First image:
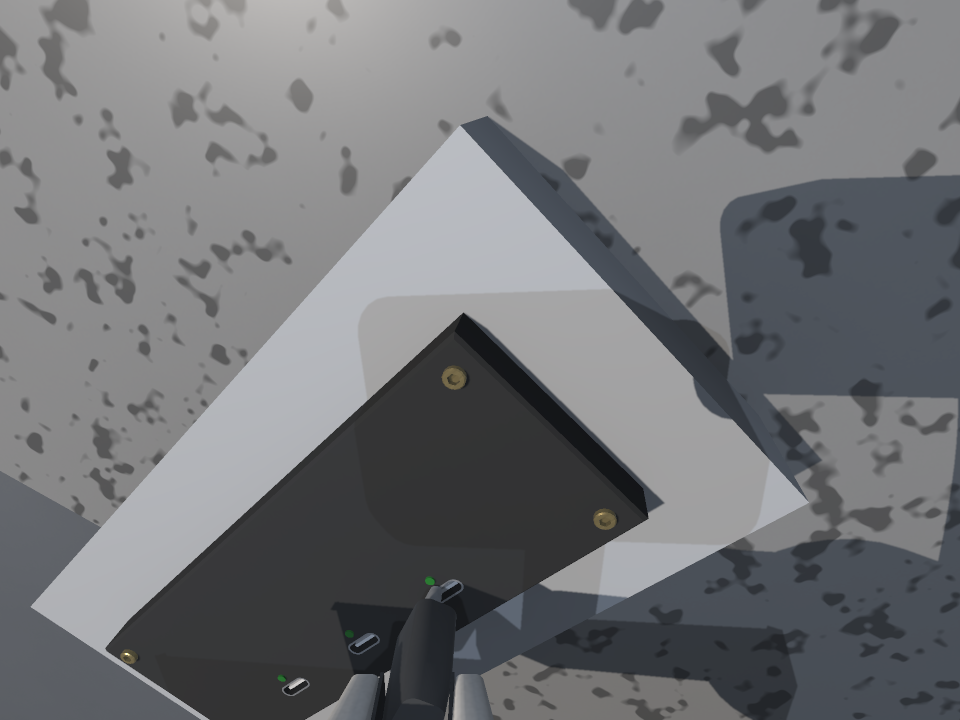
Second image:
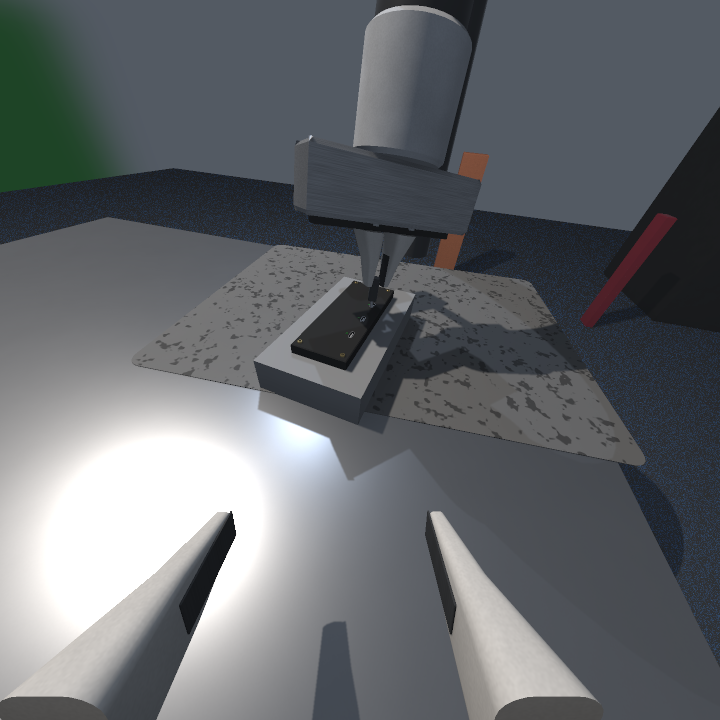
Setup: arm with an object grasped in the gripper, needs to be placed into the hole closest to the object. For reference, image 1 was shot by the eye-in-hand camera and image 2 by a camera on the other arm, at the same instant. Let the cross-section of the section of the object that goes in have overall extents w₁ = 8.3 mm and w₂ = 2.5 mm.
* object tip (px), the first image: (430, 600)
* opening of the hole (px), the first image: (445, 592)
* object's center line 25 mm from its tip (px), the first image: (415, 709)
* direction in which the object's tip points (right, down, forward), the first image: [0.01, -0.30, 0.95]
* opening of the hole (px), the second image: (372, 305)
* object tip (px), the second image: (370, 306)
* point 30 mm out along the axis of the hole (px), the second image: (376, 277)
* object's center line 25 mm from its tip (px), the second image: (374, 281)
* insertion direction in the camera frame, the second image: [-0.07, 0.74, 0.66]
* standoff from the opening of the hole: 1 mm
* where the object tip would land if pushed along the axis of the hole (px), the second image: (370, 307)
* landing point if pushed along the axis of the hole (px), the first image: (431, 596)
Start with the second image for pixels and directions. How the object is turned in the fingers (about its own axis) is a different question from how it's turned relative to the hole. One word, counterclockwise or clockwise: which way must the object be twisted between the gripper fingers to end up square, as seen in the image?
counterclockwise
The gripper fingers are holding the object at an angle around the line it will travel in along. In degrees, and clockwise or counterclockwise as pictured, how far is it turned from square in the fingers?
26 degrees, clockwise
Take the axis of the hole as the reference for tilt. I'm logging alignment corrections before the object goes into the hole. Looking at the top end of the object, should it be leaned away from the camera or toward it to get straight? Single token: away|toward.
toward
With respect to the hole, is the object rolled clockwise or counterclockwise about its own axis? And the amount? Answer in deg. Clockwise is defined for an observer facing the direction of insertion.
counterclockwise, 20°
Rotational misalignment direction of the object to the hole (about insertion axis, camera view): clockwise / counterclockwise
counterclockwise
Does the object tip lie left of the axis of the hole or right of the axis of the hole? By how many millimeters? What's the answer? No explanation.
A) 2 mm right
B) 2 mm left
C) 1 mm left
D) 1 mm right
B
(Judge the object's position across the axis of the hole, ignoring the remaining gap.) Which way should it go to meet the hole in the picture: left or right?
Right
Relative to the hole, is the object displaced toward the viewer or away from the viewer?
Toward the viewer
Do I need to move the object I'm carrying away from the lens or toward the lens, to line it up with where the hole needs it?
I need to move it away from the lens.
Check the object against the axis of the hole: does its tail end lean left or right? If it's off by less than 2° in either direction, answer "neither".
right
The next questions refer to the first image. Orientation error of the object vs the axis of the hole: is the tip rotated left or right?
left
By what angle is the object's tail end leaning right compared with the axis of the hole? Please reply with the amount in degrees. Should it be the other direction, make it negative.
5
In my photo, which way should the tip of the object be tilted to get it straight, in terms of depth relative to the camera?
Toward the camera
